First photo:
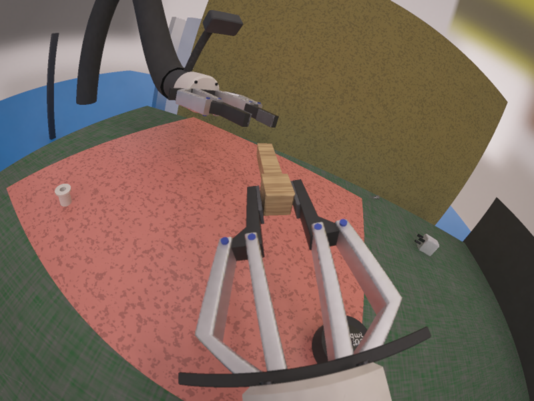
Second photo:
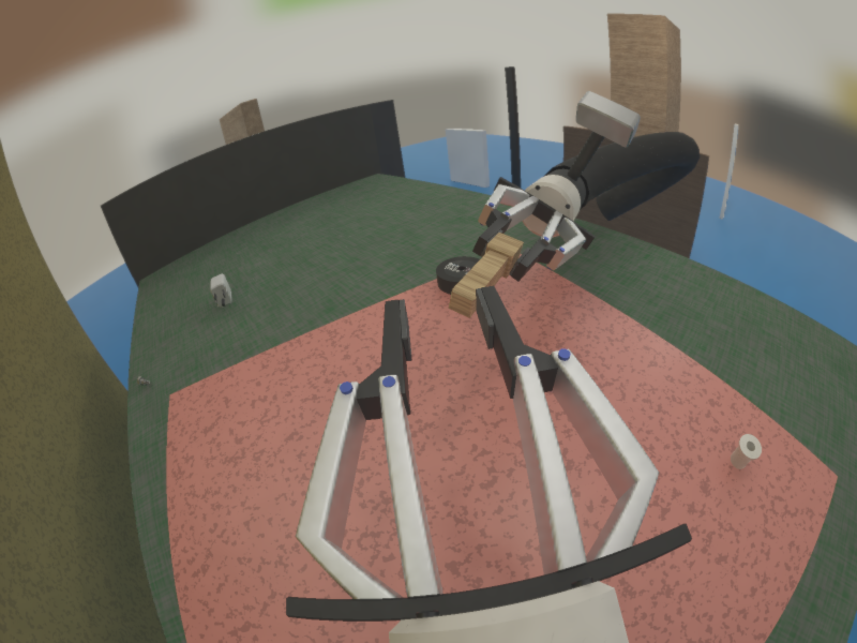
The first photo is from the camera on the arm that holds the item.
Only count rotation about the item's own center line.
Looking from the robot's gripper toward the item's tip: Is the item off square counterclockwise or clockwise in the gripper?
clockwise

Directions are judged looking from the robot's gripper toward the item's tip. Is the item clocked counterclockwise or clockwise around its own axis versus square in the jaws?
clockwise
